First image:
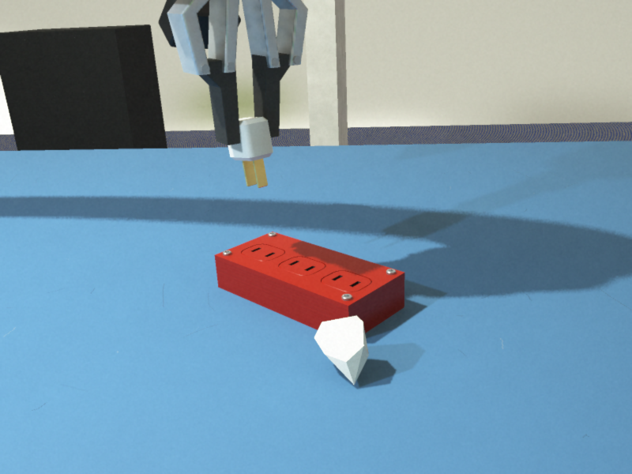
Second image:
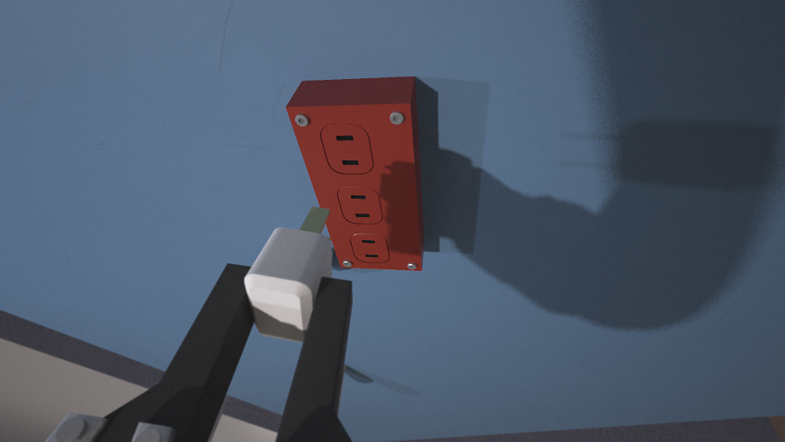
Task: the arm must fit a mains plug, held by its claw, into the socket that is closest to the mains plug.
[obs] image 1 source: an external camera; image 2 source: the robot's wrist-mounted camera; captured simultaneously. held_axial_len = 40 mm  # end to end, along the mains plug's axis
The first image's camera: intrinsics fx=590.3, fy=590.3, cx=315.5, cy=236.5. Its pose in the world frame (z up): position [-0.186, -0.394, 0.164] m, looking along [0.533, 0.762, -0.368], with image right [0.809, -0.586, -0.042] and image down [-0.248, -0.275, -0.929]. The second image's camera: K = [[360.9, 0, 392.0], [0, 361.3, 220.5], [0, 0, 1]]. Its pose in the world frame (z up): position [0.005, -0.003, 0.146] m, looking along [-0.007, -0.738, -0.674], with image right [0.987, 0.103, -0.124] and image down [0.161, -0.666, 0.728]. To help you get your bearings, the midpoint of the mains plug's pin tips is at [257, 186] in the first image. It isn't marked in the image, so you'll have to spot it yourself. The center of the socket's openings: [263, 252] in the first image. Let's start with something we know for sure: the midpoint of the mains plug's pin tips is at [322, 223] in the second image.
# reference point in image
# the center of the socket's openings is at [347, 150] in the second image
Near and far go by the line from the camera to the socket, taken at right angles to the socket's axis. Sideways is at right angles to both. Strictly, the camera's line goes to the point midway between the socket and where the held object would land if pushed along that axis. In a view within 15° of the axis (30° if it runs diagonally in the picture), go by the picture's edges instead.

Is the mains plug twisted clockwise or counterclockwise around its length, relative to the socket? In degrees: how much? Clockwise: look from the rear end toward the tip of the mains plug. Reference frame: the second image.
Clockwise, 10°
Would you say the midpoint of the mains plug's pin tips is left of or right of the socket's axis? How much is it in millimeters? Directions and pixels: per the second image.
0 mm
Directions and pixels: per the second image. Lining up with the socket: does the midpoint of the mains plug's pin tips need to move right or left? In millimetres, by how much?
0 mm
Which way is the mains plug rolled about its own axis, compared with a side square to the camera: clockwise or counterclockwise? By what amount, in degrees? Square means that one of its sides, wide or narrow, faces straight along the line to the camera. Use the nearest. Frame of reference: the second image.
Counterclockwise, 20°
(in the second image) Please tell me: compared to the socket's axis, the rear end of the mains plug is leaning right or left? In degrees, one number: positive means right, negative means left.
-4
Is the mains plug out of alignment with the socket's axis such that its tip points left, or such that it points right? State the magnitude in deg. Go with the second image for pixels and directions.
Right, 4°
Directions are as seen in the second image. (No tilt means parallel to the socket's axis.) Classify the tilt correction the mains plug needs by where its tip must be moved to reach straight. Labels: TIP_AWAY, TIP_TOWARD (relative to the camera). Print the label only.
TIP_TOWARD
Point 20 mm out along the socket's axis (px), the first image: [260, 221]
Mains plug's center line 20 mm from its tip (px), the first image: [251, 152]
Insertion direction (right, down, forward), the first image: [0.04, 0.93, 0.37]
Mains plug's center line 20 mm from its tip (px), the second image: [302, 264]
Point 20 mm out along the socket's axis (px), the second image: [337, 181]
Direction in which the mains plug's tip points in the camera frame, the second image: [0.14, -0.62, 0.77]
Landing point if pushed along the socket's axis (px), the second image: [347, 150]
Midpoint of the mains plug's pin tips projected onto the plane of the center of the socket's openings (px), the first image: [262, 252]
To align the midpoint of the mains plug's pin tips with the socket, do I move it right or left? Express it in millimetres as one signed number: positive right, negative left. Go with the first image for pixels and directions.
0
